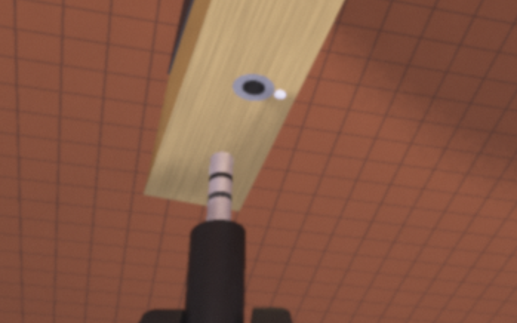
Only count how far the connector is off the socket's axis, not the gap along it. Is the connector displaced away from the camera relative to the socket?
No

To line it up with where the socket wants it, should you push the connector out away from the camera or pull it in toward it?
Push out

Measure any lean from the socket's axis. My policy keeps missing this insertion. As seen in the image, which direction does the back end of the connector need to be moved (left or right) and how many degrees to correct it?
Left, 4 degrees

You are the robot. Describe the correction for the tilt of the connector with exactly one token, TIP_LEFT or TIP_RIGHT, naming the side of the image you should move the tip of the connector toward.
TIP_RIGHT

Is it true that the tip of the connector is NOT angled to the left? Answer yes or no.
no

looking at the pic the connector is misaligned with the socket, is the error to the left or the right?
to the left

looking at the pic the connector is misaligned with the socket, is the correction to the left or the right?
to the right

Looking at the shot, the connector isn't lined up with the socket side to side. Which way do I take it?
Right
